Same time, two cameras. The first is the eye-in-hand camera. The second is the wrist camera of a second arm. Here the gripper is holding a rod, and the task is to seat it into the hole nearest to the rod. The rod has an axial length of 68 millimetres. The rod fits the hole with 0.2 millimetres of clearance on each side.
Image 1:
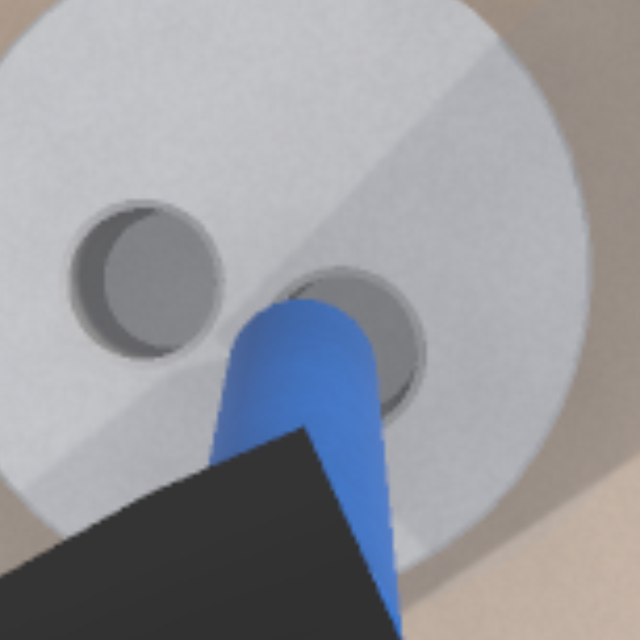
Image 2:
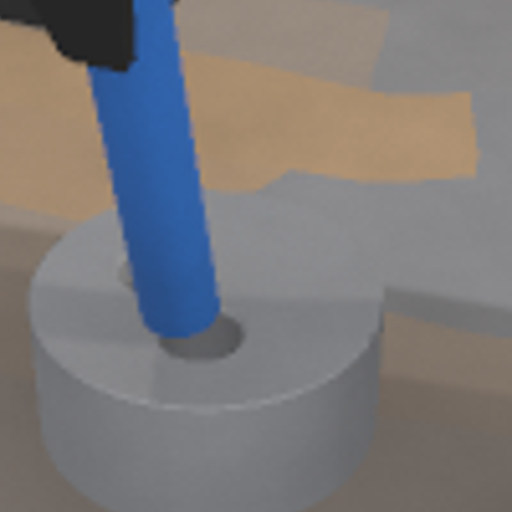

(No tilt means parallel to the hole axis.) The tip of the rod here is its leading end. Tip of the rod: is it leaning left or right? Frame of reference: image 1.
Left.

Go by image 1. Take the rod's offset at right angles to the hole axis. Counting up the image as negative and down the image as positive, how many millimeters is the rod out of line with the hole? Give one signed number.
+1.5 mm

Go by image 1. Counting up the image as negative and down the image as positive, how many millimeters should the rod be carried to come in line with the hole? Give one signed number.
-1.5 mm

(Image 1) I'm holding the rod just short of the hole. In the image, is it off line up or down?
down

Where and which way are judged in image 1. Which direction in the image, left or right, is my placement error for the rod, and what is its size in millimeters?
Left, 3.2 mm

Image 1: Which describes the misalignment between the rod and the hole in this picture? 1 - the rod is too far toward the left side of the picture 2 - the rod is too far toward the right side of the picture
1

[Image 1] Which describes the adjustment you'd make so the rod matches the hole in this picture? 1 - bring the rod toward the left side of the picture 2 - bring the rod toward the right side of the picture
2

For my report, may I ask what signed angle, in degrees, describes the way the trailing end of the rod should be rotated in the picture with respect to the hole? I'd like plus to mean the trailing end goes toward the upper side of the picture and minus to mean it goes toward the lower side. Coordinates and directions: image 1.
+10.0°
